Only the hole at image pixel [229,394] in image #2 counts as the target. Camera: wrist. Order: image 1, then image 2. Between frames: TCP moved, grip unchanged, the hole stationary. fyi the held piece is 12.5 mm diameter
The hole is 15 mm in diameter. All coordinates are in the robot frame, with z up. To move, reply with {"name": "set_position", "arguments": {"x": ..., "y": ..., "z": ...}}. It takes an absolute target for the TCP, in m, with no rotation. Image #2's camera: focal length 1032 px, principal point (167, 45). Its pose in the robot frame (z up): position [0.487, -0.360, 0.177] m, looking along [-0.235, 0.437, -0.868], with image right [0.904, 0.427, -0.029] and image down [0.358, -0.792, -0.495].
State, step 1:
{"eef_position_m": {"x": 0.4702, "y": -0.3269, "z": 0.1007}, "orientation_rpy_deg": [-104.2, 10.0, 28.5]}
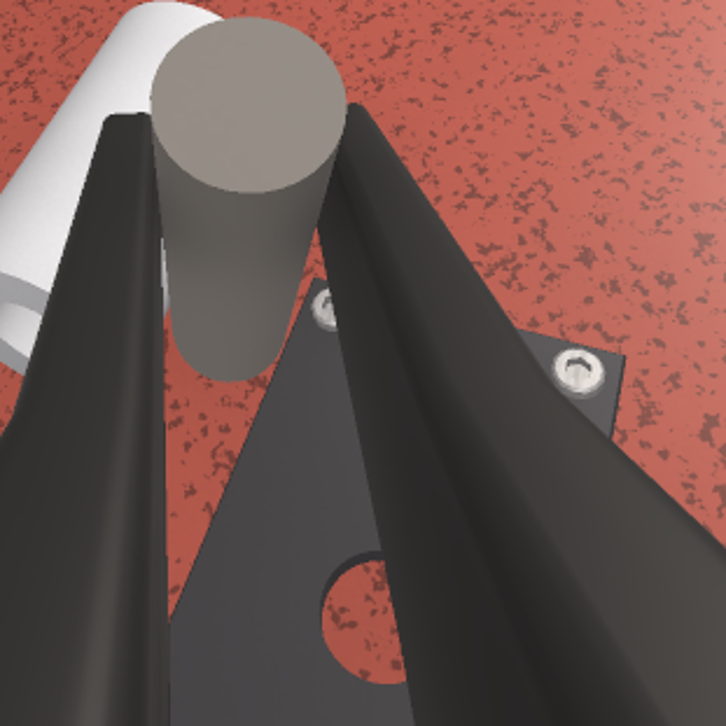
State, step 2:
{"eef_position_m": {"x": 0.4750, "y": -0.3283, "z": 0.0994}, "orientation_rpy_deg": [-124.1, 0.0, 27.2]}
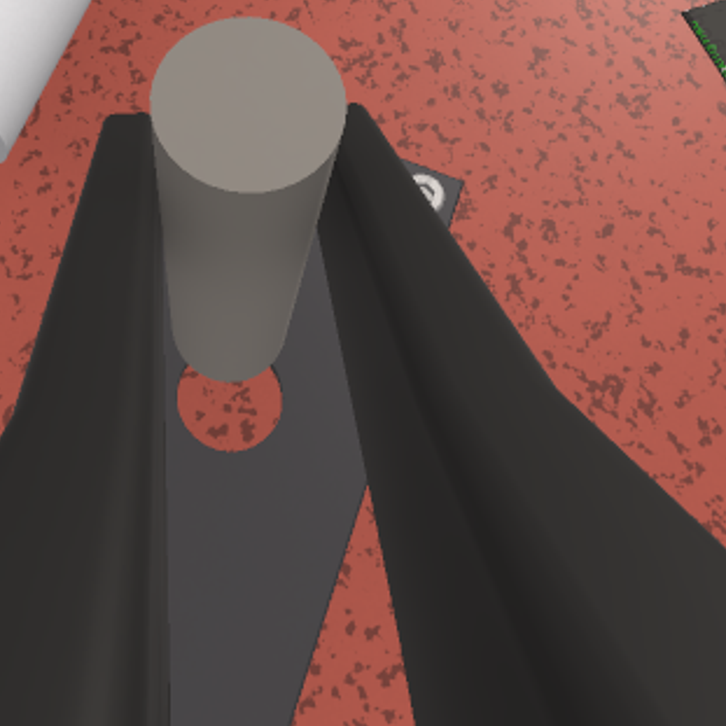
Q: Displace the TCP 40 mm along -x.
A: {"name": "set_position", "arguments": {"x": 0.4350, "y": -0.3283, "z": 0.0994}}
